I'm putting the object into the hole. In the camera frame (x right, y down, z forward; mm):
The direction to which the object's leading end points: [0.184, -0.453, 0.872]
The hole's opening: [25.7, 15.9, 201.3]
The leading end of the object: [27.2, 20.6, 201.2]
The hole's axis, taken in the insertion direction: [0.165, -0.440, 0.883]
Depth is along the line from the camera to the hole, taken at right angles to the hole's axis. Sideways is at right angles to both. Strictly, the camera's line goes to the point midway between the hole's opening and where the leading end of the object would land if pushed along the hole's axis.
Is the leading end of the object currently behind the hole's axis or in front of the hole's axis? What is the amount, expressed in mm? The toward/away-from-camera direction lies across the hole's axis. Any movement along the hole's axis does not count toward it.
Behind, 4.1 mm
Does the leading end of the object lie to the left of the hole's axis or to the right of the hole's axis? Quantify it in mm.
Right, 1.9 mm
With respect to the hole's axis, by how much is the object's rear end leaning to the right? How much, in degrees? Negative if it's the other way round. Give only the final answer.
-1.1
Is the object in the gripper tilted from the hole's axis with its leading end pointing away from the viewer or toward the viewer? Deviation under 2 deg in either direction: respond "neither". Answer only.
neither
